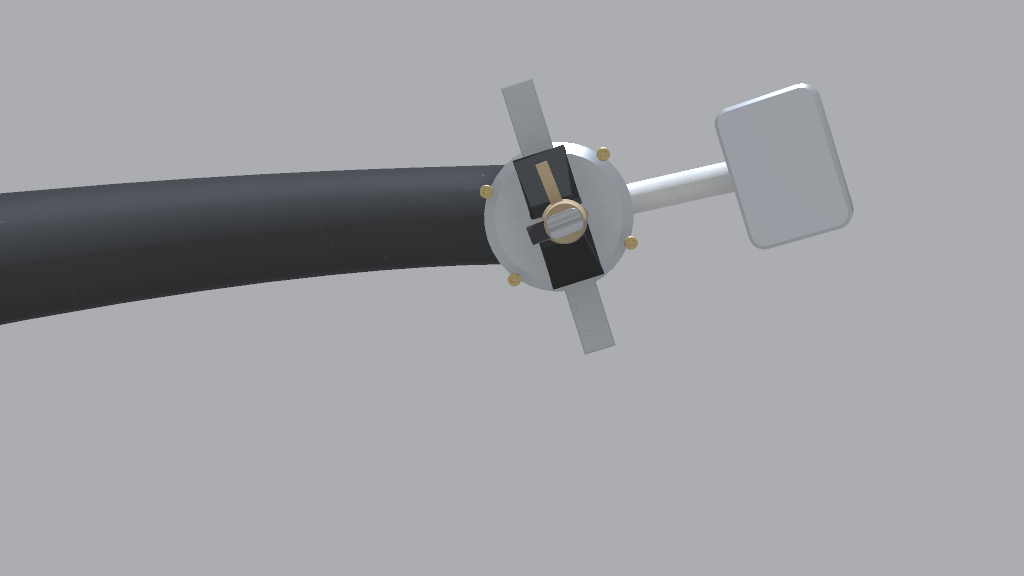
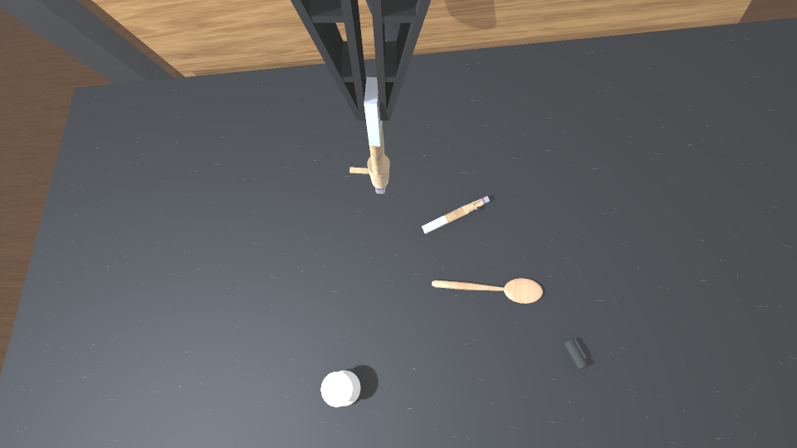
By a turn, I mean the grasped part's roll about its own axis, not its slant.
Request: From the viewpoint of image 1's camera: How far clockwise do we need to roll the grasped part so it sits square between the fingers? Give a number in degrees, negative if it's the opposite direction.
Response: +4.1
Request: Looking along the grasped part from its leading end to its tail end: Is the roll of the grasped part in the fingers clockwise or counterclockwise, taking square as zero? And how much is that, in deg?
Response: counterclockwise, 4.1 degrees
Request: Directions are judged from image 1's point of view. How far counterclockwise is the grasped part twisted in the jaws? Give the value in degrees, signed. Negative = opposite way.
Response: +4.1
